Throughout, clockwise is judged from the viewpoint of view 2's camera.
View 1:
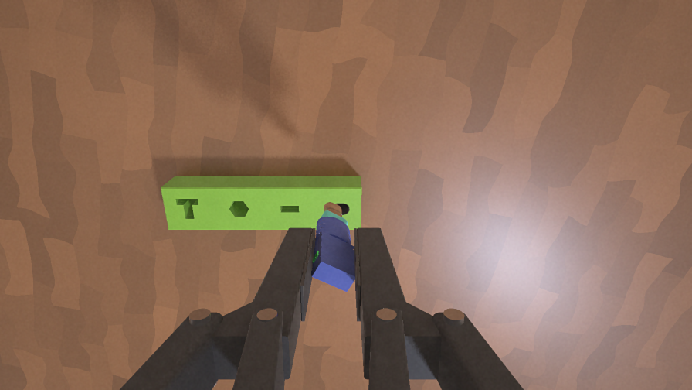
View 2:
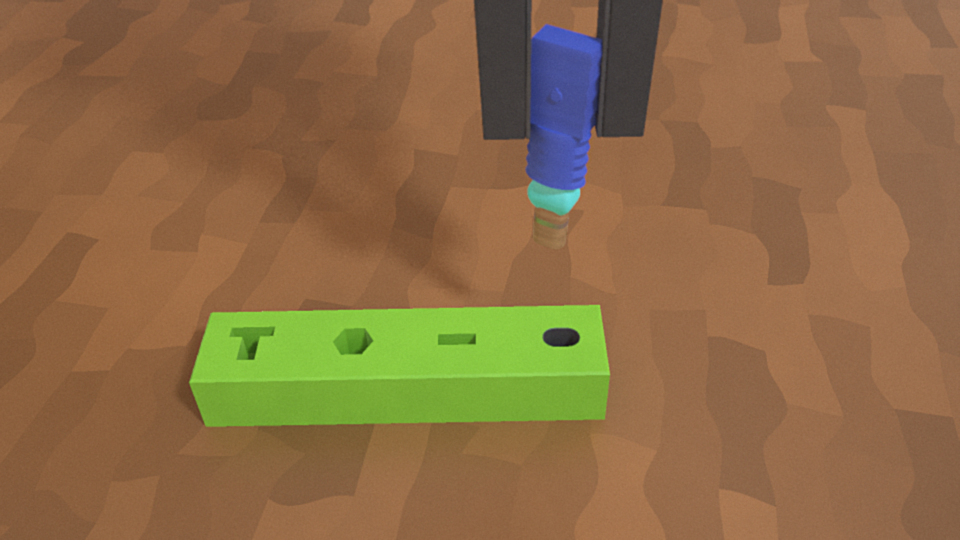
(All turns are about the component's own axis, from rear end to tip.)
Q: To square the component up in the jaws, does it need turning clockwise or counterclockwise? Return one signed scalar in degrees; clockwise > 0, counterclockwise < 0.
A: -29
